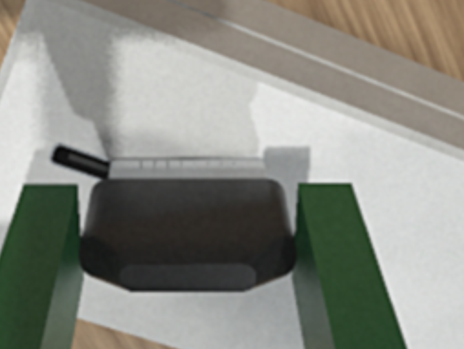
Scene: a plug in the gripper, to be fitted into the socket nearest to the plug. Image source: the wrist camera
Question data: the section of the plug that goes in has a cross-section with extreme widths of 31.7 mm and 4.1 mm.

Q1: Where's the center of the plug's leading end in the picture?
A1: (187, 168)
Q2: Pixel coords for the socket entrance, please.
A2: (126, 177)
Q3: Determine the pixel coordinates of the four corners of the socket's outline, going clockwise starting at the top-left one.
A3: (57, 143), (200, 193), (192, 210), (49, 161)
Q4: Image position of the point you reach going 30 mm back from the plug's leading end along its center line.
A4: (187, 253)
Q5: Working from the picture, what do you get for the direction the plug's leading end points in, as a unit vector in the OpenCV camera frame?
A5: [-0.01, -0.44, 0.90]
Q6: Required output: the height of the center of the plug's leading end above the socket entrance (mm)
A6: 2.3 mm
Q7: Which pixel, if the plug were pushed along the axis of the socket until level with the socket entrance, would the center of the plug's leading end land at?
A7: (187, 163)
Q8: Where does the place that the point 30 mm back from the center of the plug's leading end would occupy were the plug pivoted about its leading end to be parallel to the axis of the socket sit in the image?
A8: (196, 251)
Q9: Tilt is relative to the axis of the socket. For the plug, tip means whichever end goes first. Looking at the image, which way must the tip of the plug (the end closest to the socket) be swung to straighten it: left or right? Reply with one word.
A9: left
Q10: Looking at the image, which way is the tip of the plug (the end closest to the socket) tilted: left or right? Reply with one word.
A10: right
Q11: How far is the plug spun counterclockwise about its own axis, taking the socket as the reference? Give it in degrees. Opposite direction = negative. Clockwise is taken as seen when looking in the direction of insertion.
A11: 23
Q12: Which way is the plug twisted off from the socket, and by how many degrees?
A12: Counterclockwise, 23°
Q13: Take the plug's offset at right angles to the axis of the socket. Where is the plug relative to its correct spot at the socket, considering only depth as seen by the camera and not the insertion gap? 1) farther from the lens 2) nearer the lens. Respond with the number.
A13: 2
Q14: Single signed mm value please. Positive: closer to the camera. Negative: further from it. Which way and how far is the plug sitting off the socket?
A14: 3.0
